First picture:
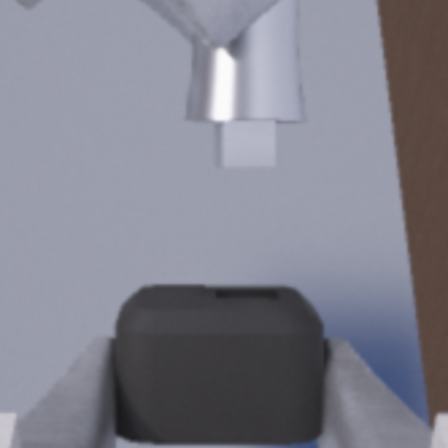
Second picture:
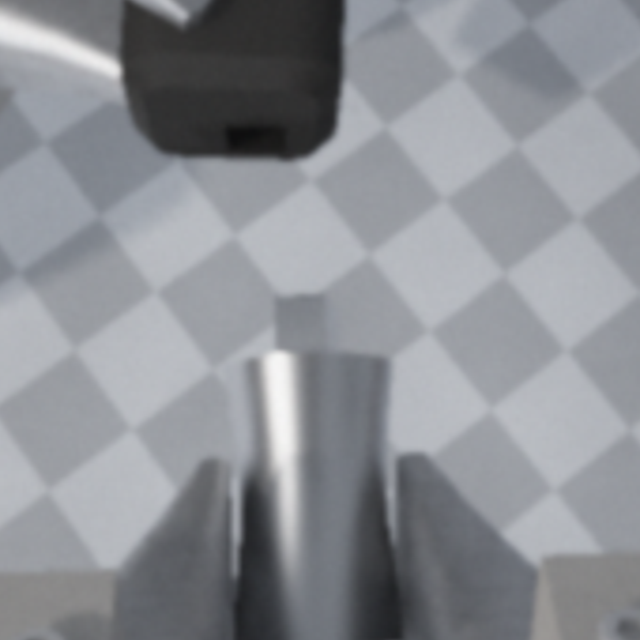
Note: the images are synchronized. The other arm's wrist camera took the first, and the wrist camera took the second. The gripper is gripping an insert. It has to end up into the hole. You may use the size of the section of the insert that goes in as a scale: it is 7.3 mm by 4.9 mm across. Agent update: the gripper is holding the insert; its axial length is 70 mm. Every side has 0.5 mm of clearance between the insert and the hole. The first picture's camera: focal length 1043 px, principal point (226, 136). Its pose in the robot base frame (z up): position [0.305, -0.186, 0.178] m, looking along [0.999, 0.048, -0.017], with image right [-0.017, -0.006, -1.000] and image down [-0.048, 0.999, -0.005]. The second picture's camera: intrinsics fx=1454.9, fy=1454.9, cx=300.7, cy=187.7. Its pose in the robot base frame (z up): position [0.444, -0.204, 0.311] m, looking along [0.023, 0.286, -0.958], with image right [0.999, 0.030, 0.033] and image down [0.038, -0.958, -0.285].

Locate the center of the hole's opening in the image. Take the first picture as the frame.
(246, 293)
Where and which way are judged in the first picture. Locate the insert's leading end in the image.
(244, 167)
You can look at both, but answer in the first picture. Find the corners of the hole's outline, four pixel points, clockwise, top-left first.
(215, 289), (276, 289), (279, 298), (216, 298)
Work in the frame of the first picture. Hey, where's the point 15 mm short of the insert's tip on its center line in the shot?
(245, 59)
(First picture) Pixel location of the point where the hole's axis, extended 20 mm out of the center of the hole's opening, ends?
(249, 144)
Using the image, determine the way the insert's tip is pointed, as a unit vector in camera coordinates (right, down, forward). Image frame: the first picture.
[-0.01, 1.00, -0.02]
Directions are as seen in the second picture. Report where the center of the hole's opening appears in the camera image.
(256, 139)
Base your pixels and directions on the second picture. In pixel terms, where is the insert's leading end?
(306, 301)
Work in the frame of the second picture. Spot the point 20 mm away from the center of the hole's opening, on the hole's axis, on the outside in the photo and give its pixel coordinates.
(247, 336)
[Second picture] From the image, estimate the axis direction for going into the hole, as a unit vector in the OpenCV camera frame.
[0.03, -0.96, 0.28]
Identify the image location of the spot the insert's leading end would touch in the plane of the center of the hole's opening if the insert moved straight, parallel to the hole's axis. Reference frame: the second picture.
(311, 140)
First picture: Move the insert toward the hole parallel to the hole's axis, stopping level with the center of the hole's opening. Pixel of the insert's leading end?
(242, 285)
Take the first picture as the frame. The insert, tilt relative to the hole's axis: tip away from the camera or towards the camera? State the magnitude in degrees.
towards, 3.6°
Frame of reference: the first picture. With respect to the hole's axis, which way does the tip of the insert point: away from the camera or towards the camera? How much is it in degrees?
towards, 3.6°
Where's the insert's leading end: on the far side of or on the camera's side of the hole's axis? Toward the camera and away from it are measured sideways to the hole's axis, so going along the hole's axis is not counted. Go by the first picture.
far side
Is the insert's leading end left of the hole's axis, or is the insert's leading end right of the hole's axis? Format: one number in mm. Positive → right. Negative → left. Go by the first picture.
-1
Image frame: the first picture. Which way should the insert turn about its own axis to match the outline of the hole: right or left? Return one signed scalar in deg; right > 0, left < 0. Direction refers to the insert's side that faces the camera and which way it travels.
-11.7
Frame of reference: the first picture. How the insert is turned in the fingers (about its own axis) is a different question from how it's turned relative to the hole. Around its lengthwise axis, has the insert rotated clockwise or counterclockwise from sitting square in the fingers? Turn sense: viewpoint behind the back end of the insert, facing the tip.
counterclockwise
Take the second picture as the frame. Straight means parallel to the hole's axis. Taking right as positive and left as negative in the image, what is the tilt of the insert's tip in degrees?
-3.6°
